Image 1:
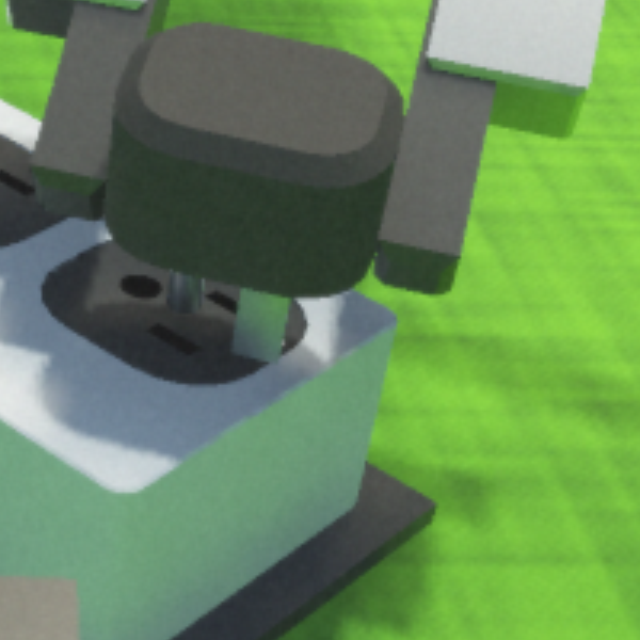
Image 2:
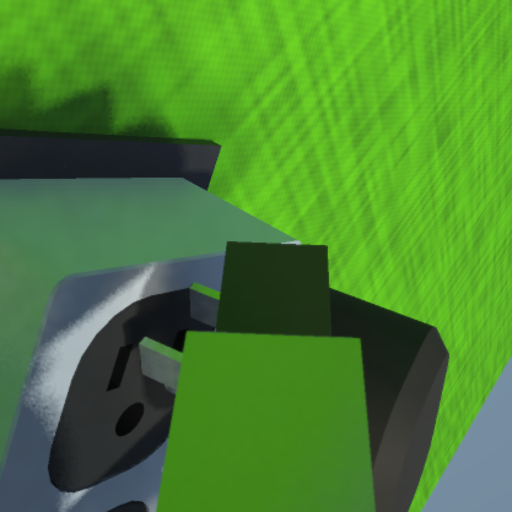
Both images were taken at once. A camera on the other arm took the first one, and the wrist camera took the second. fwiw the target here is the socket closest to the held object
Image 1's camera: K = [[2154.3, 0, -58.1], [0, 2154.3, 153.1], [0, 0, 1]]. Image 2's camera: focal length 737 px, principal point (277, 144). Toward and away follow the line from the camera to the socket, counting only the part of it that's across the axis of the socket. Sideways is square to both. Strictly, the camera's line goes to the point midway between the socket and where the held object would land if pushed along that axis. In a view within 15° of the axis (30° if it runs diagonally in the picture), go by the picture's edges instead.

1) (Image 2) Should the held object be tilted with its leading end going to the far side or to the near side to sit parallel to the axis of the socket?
far side
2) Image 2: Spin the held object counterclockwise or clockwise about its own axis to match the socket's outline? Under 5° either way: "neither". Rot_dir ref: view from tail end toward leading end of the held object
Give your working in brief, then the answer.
Across its leading end, its midline runs from (141, 382) to (194, 319)
Matched to the socket, that would run from (143, 363) to (192, 336)
So it's rolled about 27° counterclockwise
Answer: clockwise
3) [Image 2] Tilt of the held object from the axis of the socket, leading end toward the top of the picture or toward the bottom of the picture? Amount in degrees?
down, 10°
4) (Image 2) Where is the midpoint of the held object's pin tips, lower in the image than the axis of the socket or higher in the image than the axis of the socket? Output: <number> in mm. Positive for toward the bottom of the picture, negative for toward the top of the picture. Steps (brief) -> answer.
Leading end at (169, 349), socket at (140, 387)
Gap along the axis ≈ 3.1 mm
Pushed straight in, it lands at (155, 339)
Its miss has a component of 47.3 px toward the top of the picture
Scale that way ≈ 6.74 px/mm
Offset = 47.3 / 6.74 = 7.0 mm
Answer: -7.0
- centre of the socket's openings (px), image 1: (173, 305)
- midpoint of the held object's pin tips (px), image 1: (226, 314)
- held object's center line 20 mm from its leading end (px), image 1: (244, 204)
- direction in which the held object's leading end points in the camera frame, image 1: [-0.02, 0.75, 0.66]
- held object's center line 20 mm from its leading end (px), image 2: (285, 401)
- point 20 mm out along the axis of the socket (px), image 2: (234, 461)
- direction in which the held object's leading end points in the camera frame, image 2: [-0.89, -0.27, 0.38]
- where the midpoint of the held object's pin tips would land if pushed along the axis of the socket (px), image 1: (223, 333)
